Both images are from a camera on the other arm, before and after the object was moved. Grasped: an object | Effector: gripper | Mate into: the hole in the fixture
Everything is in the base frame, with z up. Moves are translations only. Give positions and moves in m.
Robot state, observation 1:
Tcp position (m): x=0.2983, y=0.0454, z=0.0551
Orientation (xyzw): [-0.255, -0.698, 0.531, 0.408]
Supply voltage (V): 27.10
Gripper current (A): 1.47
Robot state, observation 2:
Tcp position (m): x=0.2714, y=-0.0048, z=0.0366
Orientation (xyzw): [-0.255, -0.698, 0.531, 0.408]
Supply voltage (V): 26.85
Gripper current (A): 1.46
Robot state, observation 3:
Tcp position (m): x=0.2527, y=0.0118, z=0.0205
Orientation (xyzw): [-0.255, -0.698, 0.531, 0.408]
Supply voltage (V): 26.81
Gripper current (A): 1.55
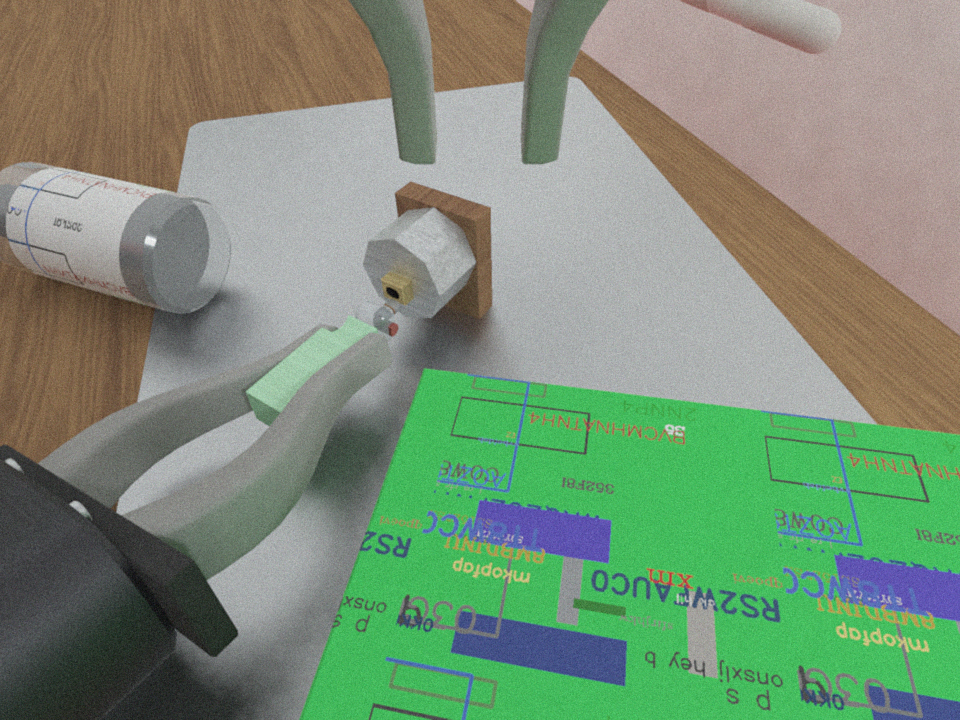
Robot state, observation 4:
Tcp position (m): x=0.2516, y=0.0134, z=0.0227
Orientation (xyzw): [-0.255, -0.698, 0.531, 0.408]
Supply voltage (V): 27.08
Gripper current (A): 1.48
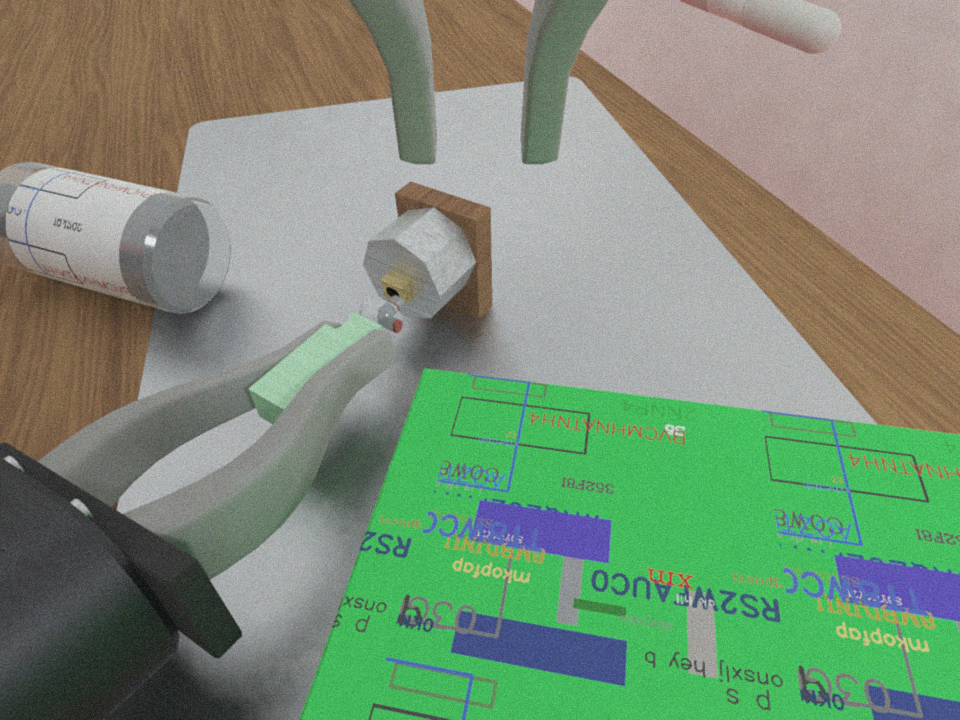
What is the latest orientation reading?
[-0.255, -0.698, 0.531, 0.408]
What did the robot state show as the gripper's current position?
x=0.2516, y=0.0134, z=0.0227
